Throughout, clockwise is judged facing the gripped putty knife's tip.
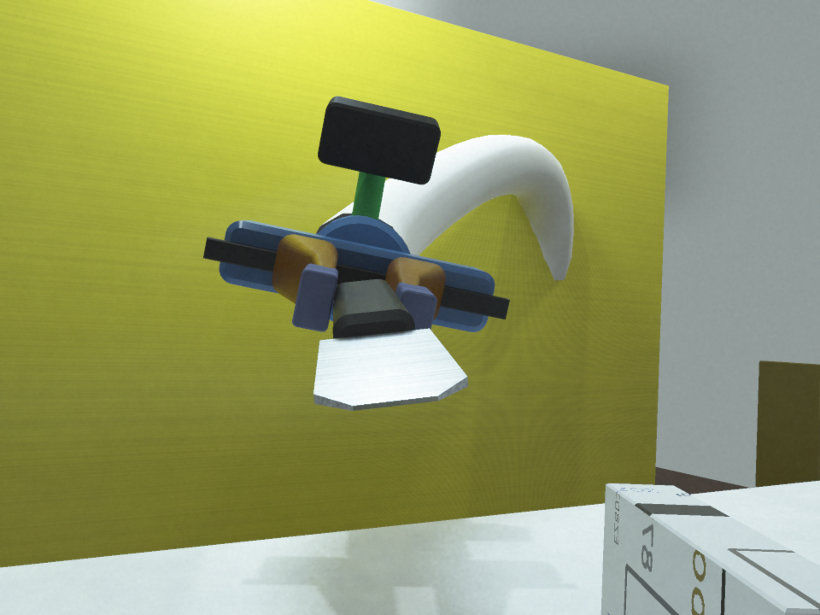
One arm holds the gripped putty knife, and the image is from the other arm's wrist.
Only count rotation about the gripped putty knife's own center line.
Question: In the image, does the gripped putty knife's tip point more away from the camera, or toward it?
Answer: toward

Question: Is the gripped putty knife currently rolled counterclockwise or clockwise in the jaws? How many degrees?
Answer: 17° counterclockwise
